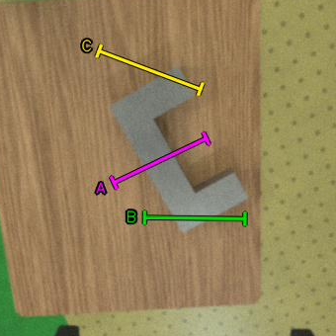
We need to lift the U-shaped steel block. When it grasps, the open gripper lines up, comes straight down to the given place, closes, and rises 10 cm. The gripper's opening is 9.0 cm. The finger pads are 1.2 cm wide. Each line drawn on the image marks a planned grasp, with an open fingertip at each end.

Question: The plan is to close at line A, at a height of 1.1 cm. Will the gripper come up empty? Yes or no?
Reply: No
